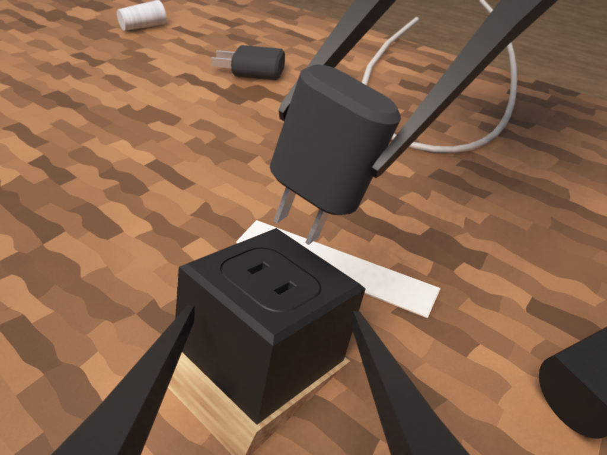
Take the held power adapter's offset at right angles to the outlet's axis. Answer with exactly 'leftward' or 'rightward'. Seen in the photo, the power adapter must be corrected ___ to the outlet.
leftward

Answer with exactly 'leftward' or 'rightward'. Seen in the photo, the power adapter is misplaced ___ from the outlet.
rightward

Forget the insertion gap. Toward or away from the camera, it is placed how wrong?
Too far away from the camera

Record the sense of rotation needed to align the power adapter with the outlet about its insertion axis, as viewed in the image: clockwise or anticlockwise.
clockwise

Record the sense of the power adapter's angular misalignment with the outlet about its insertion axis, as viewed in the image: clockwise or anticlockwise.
anticlockwise

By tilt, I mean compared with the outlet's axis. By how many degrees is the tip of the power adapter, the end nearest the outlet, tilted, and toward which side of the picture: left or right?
8° to the left

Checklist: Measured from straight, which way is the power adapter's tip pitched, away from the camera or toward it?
The tip is pitched 7° away from the camera.
